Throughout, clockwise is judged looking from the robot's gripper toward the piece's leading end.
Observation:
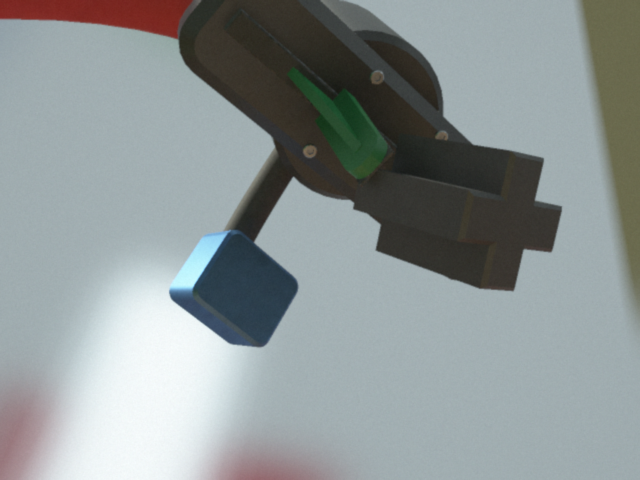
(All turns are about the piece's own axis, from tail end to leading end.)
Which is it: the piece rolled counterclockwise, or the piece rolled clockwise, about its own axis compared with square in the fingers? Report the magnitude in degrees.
27.1° clockwise
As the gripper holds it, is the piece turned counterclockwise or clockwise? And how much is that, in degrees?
27.1° clockwise
